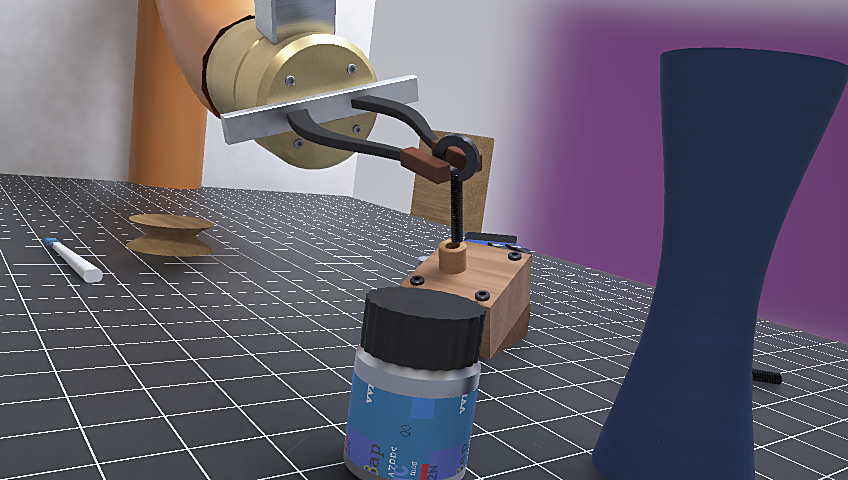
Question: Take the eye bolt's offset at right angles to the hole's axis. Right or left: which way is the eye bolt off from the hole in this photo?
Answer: It's off to the right.
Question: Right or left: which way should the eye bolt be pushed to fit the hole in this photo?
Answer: It should be pushed to the left.
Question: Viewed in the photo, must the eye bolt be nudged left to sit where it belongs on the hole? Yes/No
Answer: Yes
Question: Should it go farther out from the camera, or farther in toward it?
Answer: Farther in toward the camera, 1.6 mm.
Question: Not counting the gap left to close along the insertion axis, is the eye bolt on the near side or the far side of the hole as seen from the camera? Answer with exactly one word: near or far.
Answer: far
